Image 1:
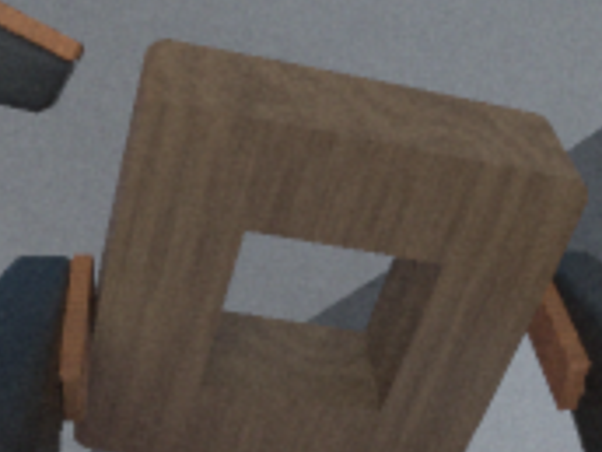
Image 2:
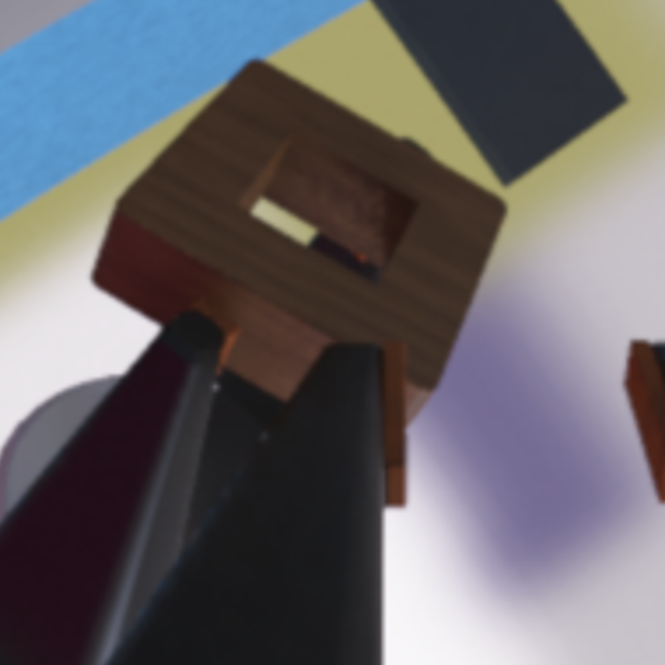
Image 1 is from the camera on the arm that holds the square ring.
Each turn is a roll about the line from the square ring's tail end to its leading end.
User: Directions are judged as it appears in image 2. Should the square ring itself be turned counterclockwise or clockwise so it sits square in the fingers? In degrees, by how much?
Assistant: 11.6° clockwise

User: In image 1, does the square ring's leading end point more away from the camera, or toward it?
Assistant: away

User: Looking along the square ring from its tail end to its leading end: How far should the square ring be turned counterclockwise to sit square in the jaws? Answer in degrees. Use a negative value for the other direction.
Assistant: 11.6
